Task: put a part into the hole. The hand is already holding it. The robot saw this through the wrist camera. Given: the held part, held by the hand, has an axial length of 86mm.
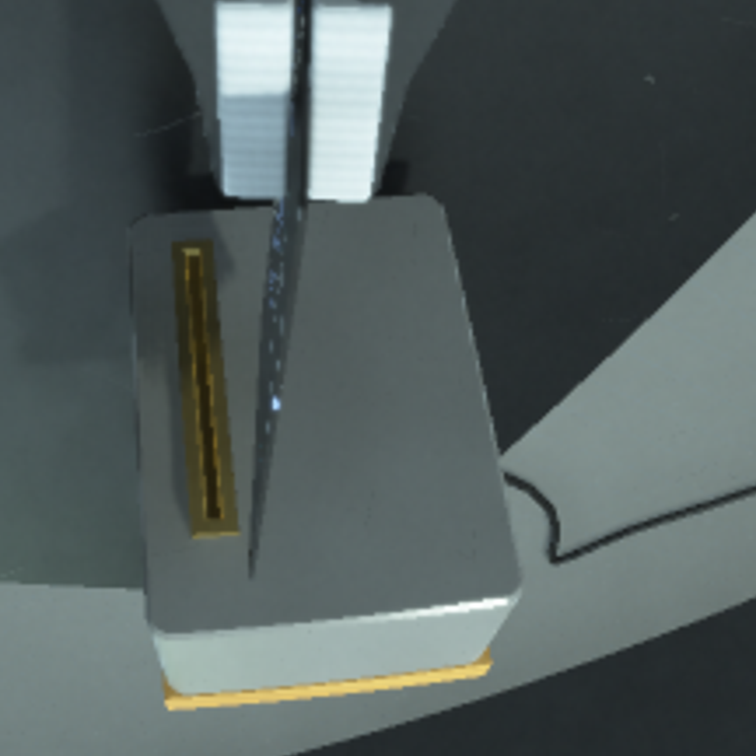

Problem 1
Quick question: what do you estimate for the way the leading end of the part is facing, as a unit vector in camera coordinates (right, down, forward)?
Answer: [-0.09, 0.71, 0.70]

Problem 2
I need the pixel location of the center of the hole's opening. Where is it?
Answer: (202, 376)

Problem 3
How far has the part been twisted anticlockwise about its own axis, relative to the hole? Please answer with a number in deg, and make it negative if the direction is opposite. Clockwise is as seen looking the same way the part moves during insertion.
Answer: -8

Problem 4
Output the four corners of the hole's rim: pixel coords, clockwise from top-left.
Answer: (187, 253), (198, 252), (220, 515), (207, 517)

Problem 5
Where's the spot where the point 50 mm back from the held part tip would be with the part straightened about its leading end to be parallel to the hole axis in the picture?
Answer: (254, 282)

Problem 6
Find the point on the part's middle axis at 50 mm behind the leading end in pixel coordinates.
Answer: (281, 247)

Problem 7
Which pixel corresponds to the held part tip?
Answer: (257, 438)

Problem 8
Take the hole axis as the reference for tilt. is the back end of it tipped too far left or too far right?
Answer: right

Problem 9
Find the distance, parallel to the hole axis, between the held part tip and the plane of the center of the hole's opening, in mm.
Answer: 4.7 mm

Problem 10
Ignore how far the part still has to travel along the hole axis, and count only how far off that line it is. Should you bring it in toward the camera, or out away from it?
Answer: Out away from it

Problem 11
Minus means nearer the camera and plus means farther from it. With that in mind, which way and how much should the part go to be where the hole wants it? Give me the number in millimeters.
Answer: +15.4 mm

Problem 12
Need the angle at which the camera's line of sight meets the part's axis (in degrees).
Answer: 32 deg

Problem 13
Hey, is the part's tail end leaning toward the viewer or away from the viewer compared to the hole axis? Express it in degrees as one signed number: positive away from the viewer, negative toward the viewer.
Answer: 7

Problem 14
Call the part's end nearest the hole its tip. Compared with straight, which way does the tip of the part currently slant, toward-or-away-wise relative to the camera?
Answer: Toward the camera

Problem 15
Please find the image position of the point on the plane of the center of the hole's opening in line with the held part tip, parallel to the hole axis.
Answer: (257, 450)
